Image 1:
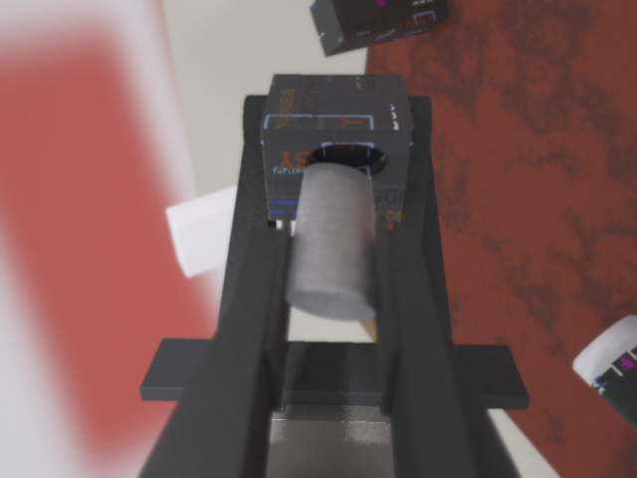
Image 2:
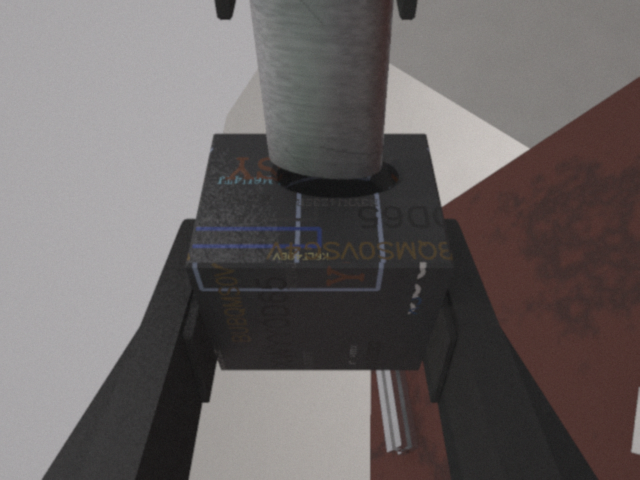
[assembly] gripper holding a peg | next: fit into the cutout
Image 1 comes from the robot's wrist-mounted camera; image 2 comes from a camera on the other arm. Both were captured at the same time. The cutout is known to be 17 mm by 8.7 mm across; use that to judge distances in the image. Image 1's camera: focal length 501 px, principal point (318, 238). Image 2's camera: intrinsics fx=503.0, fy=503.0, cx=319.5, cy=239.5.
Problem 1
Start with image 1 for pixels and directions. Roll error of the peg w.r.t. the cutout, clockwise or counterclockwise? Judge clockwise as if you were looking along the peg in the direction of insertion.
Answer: clockwise
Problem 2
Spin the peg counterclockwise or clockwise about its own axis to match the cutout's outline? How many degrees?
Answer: 13 deg counterclockwise
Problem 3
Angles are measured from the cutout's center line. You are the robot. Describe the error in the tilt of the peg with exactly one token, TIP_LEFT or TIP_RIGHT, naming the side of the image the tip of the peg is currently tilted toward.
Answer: TIP_RIGHT
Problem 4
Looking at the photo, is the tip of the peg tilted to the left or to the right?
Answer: To the right.
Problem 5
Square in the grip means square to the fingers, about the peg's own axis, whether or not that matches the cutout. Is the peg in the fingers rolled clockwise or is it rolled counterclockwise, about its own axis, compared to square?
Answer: clockwise
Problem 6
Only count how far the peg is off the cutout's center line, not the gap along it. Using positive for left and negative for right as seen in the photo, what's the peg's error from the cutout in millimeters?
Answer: +1.9 mm
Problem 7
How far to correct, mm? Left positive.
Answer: -1.9 mm
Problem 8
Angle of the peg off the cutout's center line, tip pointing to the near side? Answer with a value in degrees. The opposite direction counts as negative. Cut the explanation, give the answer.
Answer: -4
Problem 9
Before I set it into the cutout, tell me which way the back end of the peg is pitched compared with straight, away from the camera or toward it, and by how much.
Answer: Toward the camera by 4°
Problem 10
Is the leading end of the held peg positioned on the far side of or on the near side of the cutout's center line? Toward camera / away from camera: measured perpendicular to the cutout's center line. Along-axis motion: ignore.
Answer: far side
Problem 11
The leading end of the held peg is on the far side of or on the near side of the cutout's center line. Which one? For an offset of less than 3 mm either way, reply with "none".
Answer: none
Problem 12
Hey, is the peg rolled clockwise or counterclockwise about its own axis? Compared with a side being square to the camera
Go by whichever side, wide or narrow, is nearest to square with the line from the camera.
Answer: clockwise
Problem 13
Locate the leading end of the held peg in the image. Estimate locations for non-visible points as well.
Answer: (338, 177)
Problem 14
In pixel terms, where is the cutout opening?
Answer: (347, 163)
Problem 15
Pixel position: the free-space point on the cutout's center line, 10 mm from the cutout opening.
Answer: (348, 190)
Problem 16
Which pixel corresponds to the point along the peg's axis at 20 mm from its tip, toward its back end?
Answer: (335, 230)
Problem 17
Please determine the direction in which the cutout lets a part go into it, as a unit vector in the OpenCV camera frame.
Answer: [0.03, -0.64, 0.77]
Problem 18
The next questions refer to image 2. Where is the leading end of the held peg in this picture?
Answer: (324, 165)
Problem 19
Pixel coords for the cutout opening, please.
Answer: (337, 171)
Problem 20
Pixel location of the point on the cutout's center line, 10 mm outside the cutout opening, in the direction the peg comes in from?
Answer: (339, 110)
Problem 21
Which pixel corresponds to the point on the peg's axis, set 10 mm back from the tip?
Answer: (322, 96)
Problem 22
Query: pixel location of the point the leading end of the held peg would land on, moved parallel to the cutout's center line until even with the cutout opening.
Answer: (324, 180)
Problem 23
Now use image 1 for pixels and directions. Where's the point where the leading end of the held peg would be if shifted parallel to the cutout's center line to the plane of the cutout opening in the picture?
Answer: (338, 170)
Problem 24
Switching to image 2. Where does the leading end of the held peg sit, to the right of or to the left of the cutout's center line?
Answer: left
